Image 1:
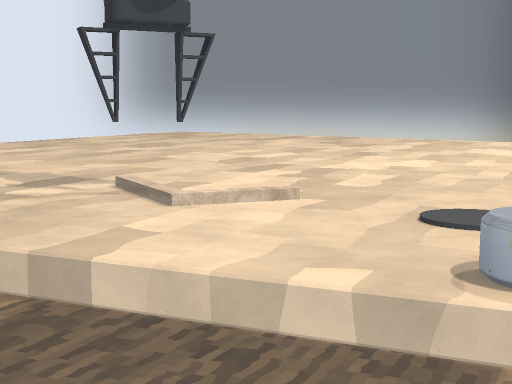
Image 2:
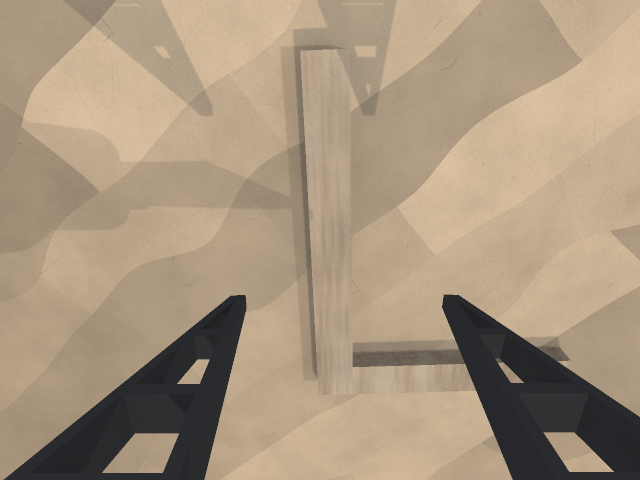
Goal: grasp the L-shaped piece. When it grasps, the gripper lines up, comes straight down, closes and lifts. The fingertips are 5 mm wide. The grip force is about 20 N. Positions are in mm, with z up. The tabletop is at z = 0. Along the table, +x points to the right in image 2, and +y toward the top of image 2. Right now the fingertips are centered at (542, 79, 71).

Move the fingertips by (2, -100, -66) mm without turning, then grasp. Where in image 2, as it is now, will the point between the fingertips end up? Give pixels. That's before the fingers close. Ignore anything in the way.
(337, 390)

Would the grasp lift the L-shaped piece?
No.

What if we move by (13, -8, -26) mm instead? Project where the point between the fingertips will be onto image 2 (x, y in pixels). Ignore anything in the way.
(373, 281)
